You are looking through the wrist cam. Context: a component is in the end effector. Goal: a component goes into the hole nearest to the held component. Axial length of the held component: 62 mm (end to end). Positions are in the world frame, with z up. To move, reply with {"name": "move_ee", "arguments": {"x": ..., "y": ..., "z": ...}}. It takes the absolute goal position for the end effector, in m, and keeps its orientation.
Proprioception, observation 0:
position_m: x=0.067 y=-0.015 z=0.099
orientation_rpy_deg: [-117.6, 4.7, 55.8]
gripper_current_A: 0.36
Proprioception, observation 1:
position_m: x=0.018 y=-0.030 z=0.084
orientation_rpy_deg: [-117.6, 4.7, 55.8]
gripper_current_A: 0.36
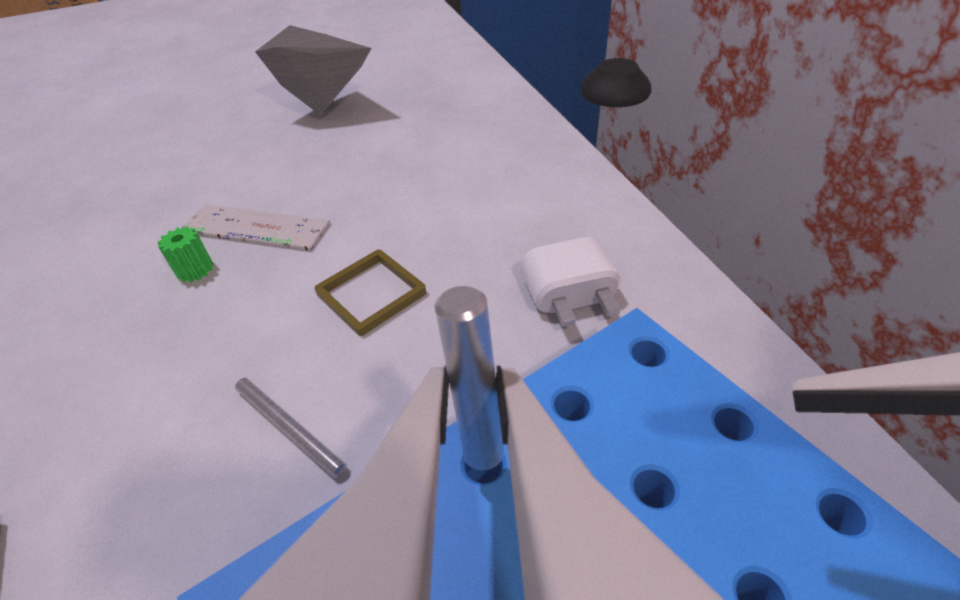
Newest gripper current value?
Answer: 0.36 A

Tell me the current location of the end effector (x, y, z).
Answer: x=0.018 y=-0.030 z=0.084

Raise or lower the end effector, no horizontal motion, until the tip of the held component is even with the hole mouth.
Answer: {"name": "move_ee", "arguments": {"x": 0.018, "y": -0.030, "z": 0.072}}

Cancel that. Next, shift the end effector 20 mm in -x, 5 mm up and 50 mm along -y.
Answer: {"name": "move_ee", "arguments": {"x": -0.002, "y": -0.080, "z": 0.089}}
